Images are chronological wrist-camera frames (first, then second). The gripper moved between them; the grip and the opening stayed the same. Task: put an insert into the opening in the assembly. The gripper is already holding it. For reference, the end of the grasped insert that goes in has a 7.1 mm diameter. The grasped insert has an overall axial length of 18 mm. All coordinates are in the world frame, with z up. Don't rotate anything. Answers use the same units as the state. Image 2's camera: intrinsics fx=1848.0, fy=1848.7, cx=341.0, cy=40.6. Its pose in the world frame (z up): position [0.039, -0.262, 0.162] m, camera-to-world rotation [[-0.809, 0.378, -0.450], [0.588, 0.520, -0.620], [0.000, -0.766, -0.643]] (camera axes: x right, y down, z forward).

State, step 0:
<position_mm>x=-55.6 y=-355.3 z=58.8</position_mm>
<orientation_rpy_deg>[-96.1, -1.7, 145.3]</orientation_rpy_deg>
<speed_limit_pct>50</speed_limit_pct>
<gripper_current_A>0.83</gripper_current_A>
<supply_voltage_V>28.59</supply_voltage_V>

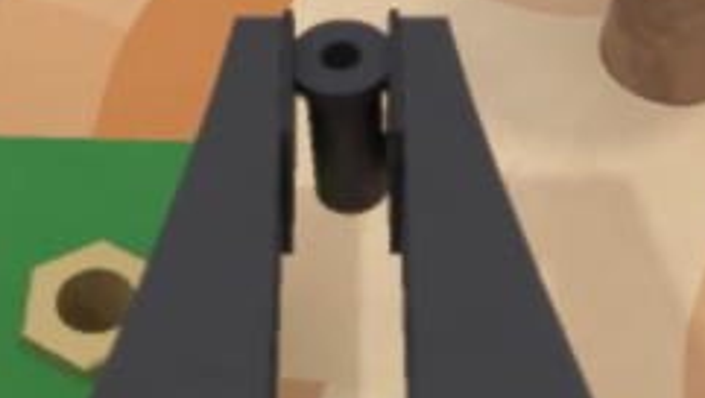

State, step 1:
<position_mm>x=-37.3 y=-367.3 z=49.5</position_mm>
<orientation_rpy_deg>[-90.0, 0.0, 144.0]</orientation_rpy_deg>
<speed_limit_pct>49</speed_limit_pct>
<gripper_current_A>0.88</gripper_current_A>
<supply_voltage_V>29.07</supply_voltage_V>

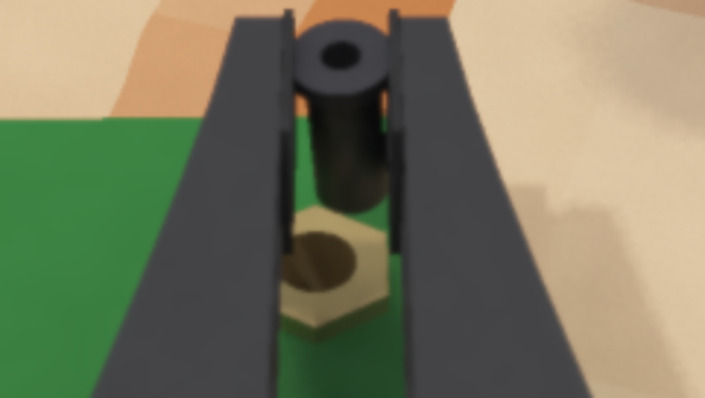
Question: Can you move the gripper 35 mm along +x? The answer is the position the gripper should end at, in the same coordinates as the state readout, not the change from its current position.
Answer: x=-2.3 y=-367.3 z=49.5
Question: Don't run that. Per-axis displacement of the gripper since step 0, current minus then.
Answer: x=18.3 y=-12.0 z=-9.3
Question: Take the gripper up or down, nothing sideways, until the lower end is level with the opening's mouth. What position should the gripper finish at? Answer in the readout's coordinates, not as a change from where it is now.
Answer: x=-37.3 y=-367.3 z=38.9
